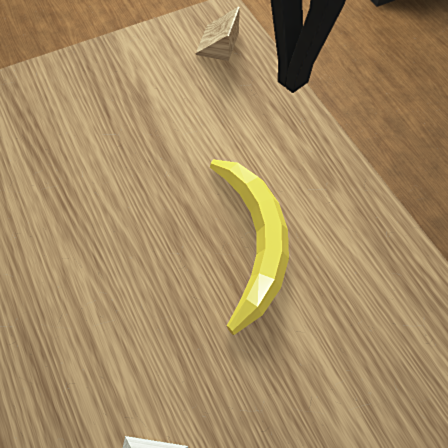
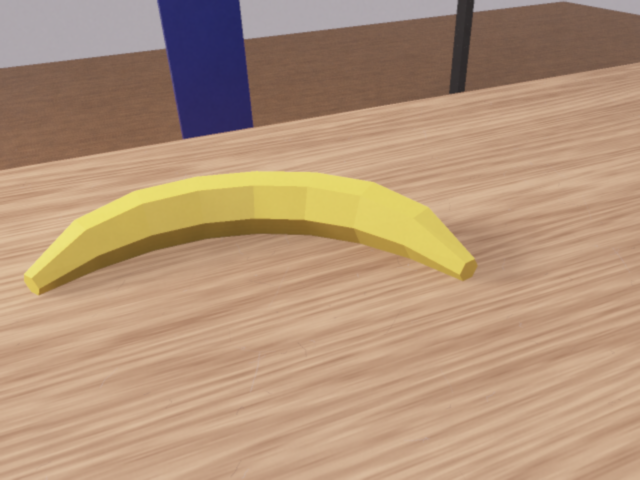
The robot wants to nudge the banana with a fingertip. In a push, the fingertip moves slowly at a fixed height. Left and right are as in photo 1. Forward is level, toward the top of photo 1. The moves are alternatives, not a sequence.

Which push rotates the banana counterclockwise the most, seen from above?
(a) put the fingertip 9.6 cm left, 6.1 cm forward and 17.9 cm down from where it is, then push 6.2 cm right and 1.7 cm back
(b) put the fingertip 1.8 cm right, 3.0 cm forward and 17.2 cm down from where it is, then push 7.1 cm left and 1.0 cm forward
(b)
